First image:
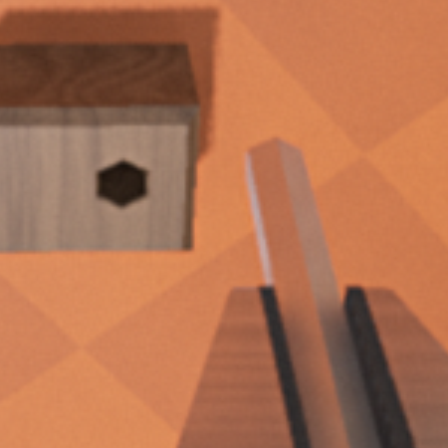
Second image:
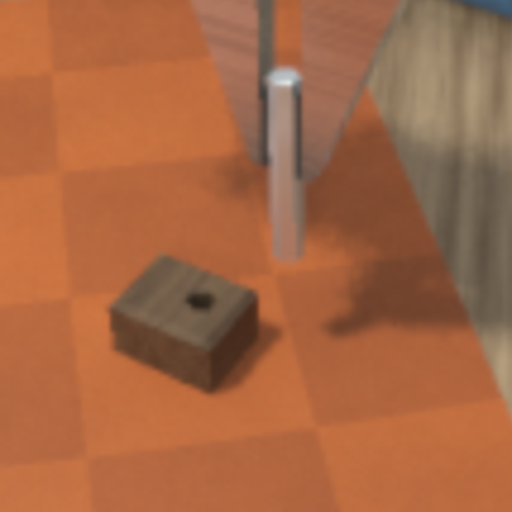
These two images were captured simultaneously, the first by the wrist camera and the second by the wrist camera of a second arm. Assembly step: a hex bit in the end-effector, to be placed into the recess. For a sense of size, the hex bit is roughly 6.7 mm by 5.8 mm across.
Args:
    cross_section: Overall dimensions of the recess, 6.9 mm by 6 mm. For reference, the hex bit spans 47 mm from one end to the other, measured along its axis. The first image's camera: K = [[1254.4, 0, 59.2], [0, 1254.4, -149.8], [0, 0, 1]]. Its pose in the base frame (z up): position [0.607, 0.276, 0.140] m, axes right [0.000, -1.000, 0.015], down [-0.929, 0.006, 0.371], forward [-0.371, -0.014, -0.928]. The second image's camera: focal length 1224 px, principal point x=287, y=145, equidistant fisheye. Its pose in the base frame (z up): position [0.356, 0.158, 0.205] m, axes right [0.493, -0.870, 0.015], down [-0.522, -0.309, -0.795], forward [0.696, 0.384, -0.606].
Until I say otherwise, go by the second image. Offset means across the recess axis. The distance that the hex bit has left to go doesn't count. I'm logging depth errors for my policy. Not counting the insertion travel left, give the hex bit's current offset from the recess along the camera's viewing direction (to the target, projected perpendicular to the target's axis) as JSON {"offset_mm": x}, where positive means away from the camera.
{"offset_mm": 1.8}
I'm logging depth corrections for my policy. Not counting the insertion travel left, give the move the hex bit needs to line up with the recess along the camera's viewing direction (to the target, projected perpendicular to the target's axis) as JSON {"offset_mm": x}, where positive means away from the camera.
{"offset_mm": -1.8}
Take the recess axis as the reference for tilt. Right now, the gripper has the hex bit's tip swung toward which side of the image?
Right
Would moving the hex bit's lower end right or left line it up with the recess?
Left
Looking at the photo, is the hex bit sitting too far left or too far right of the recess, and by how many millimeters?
Too far right, 18.9 mm
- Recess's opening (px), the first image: x=123, y=184
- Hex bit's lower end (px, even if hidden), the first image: x=273, y=160
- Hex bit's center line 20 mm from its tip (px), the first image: x=302, y=290
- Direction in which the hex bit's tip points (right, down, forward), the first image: [0.02, -0.37, 0.93]
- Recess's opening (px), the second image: x=201, y=299
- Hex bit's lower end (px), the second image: x=288, y=255
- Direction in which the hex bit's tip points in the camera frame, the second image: [0.02, 0.81, 0.59]
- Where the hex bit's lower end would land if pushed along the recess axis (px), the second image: x=287, y=292
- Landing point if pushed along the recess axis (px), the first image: x=256, y=101
